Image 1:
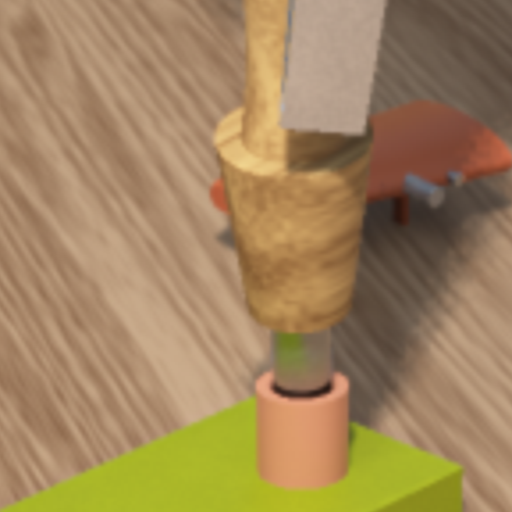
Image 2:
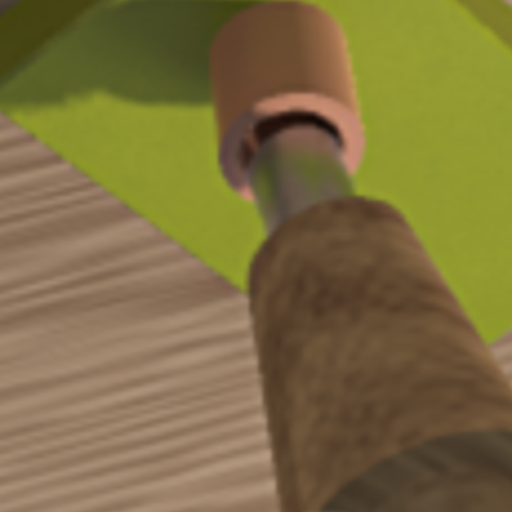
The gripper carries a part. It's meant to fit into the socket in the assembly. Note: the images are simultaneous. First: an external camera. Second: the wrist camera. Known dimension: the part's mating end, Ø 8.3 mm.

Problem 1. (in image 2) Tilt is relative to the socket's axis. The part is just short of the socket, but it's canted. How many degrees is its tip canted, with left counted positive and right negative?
+9°

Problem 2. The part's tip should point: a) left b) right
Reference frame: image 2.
b

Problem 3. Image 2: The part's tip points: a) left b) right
a

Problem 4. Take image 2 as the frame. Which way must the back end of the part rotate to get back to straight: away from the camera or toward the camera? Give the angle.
Toward the camera, 3°

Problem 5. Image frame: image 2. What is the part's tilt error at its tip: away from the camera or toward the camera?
The tip is off by 3° toward the camera.

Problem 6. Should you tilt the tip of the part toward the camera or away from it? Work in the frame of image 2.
away
